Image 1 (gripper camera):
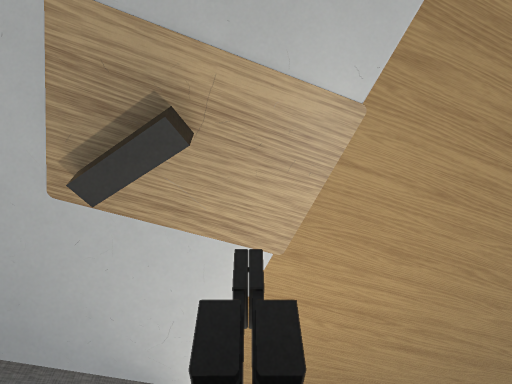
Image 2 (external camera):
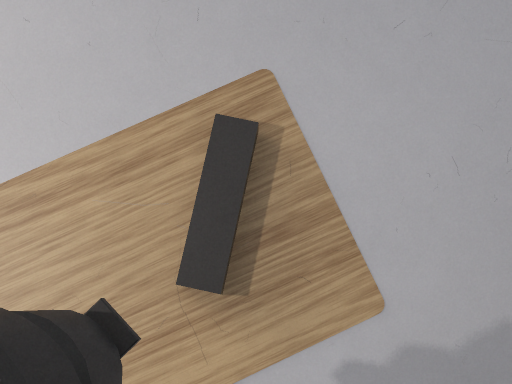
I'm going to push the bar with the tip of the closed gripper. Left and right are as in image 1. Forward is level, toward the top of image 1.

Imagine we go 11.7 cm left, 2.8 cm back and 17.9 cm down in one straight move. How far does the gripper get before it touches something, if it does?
About 18.3 cm
